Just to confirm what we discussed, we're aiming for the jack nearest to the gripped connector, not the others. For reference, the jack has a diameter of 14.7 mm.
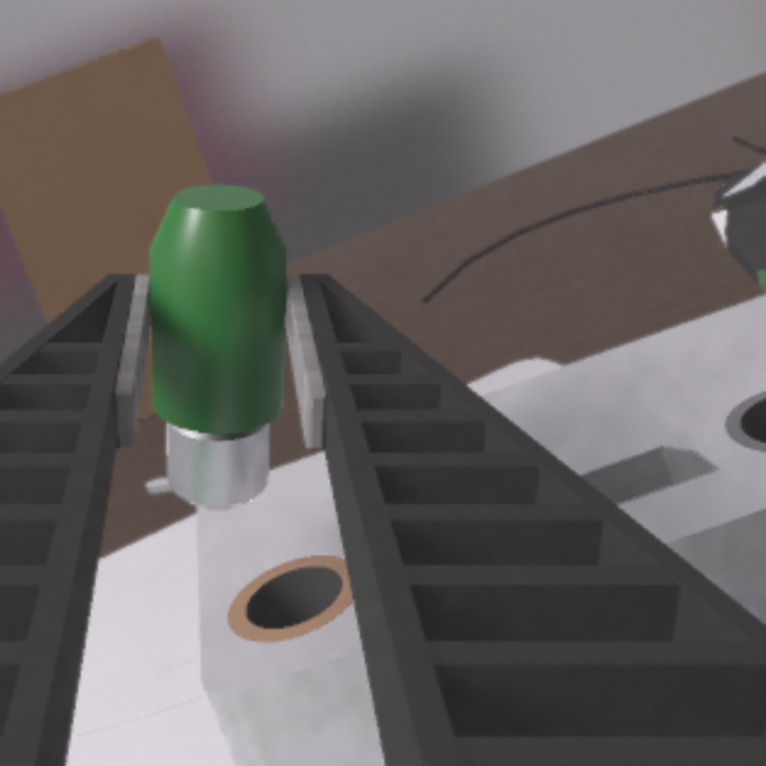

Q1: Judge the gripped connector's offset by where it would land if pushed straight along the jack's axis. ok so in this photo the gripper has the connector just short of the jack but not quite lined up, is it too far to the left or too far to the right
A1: too far to the left
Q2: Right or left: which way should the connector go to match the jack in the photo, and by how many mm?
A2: Right, 4.7 mm
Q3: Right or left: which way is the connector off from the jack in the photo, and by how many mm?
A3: Left, 4.7 mm
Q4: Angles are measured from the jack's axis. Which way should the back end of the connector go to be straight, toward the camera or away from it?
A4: Away from the camera, by 11°.
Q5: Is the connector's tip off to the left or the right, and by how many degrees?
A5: The left, 18°
